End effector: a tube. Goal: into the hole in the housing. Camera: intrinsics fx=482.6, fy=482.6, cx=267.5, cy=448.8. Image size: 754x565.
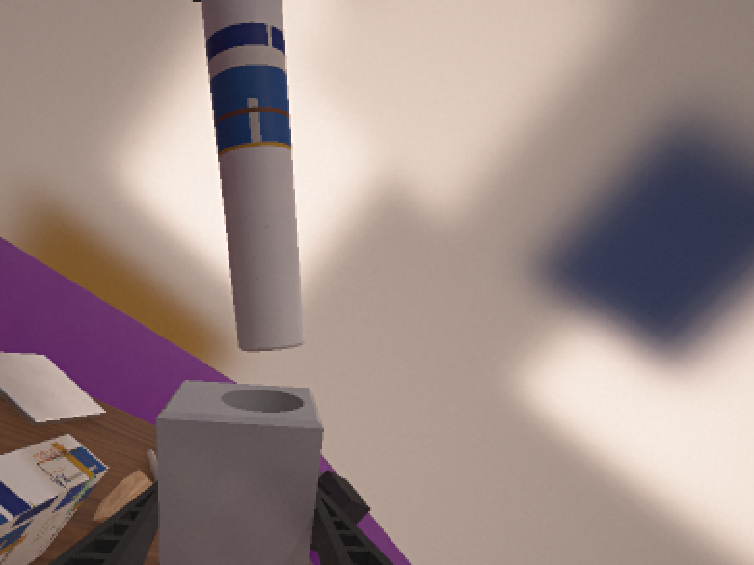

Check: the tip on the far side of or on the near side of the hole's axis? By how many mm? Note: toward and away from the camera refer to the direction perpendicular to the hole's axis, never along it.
Far side, 32.5 mm
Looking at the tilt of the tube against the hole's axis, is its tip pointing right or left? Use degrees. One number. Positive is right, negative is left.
9
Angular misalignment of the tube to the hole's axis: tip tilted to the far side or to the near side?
Near side
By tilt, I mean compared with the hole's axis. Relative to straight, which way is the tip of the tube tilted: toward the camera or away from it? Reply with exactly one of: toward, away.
toward
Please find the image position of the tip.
(271, 347)
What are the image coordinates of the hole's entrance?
(262, 399)
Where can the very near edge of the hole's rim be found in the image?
(261, 412)
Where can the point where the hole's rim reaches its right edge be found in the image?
(304, 402)
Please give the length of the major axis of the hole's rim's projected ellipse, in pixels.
83 px
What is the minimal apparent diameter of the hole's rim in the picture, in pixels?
23 px
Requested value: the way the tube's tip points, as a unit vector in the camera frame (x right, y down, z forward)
[0.09, 0.95, 0.31]
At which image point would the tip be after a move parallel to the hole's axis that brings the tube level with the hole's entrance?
(270, 372)
